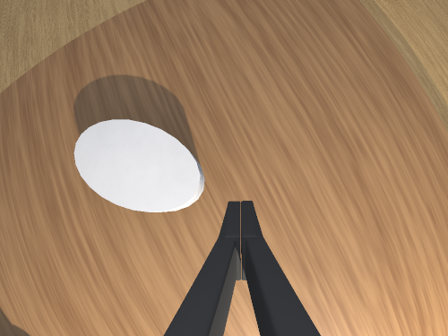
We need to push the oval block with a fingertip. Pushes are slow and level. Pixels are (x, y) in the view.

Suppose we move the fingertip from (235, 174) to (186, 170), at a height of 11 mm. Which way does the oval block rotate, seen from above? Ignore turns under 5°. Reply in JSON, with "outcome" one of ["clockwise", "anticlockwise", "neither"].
{"outcome": "neither"}

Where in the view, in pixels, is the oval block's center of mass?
(136, 166)

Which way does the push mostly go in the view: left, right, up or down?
left
